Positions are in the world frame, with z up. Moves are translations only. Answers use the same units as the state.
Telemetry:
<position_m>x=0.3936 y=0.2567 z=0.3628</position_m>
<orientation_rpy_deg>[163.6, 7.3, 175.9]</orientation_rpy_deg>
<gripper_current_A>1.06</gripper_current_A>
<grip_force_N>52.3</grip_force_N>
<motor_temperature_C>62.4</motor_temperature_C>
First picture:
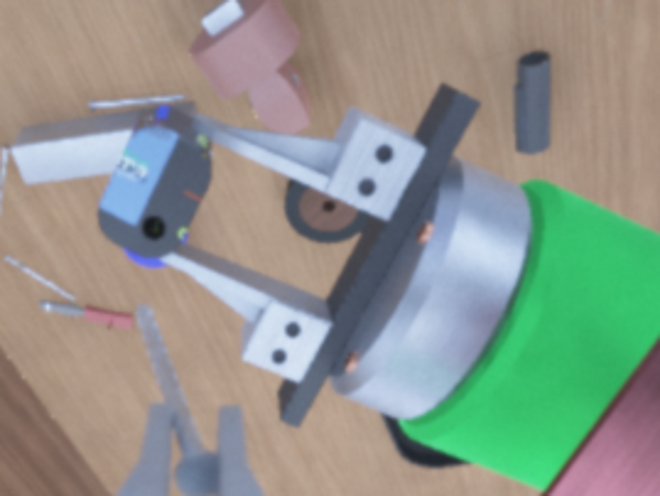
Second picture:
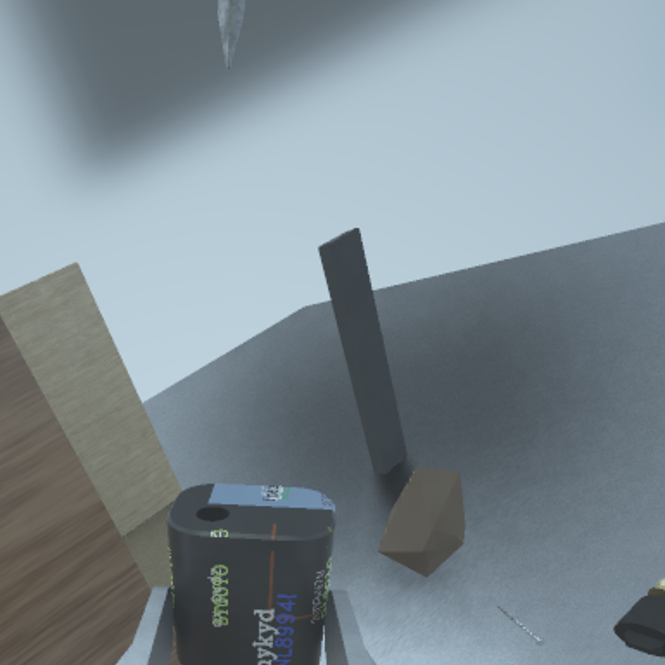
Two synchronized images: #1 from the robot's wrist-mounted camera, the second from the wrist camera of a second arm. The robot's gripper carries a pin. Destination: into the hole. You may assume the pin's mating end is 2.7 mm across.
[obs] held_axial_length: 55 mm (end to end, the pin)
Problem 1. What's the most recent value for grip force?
52.3 N
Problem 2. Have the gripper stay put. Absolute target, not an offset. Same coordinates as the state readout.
x=0.3936 y=0.2567 z=0.3628
